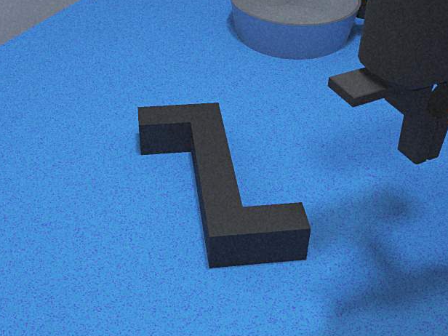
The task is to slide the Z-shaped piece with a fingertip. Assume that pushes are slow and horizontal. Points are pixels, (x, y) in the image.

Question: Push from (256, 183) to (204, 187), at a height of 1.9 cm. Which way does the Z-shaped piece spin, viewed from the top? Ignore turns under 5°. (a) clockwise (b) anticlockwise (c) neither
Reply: a
